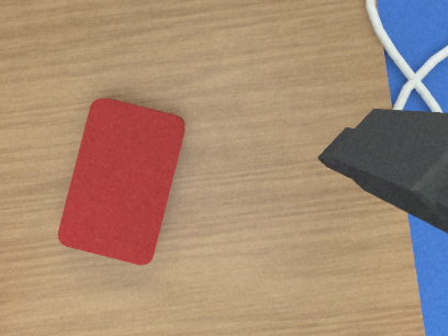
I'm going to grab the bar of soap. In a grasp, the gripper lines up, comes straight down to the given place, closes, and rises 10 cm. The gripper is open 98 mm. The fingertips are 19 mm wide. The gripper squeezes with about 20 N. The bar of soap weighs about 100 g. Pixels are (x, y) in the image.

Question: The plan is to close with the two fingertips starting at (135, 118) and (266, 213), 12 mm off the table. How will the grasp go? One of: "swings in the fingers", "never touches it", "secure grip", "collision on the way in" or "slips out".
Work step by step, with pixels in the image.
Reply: Way in: a finger hits the bar of soap at (132, 105).
Answer: collision on the way in
